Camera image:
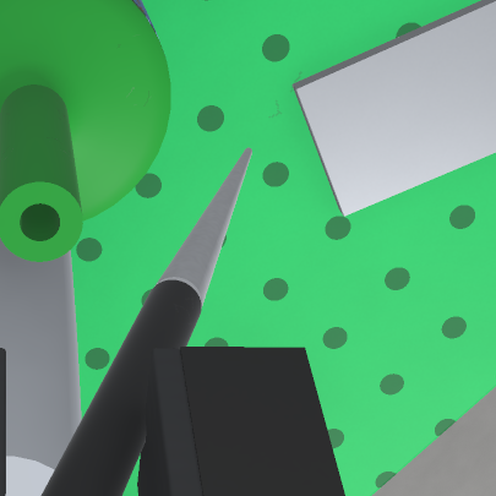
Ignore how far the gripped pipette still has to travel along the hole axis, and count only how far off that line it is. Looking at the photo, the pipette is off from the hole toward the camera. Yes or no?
Yes

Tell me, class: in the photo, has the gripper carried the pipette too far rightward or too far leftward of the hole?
It has carried it too far rightward.

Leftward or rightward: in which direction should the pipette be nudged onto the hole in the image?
Leftward

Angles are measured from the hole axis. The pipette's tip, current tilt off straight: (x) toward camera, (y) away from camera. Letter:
y

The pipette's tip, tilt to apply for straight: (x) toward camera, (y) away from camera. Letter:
x

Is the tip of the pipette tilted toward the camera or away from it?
away

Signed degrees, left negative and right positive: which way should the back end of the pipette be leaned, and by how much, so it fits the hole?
+18°
